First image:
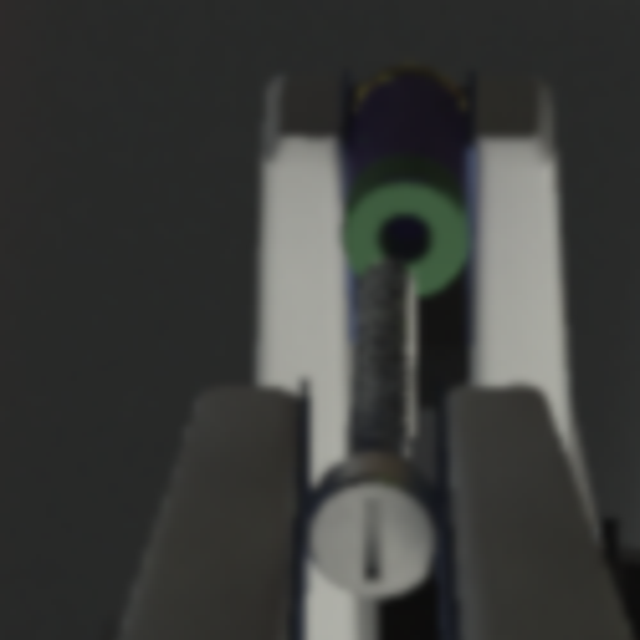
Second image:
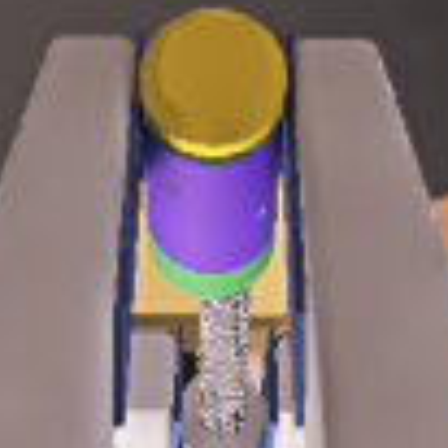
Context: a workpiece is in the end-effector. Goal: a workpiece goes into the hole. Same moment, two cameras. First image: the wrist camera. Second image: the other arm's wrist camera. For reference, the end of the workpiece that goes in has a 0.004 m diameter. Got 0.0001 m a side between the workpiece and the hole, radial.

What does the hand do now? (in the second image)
Shift the workpiece 1.1 mm left. Then guide it straight in.
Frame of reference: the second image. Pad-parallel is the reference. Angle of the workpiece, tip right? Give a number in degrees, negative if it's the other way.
-2.2
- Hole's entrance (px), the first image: (405, 238)
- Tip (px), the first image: (387, 283)
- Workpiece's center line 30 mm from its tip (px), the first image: (372, 531)
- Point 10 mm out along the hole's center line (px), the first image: (402, 303)
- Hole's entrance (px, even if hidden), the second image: (211, 233)
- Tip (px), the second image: (225, 275)
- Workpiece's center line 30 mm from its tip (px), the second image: (221, 422)
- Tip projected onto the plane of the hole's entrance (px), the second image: (226, 233)
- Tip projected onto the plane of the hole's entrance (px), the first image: (390, 238)
